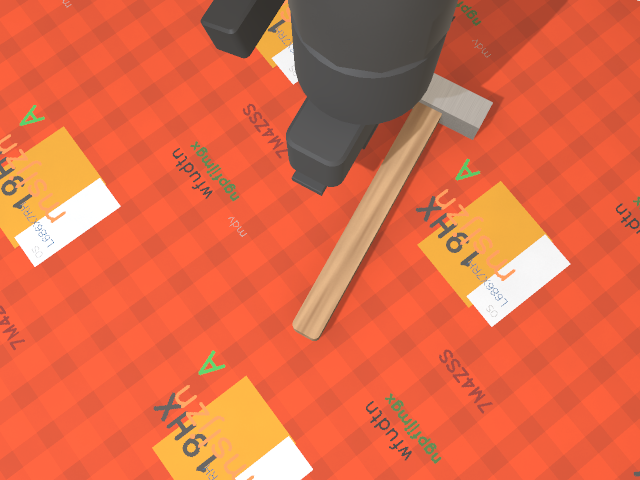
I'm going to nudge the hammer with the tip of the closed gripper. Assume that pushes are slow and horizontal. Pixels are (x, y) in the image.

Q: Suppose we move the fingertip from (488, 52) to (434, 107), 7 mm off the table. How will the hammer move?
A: It slides along with almost no turn.
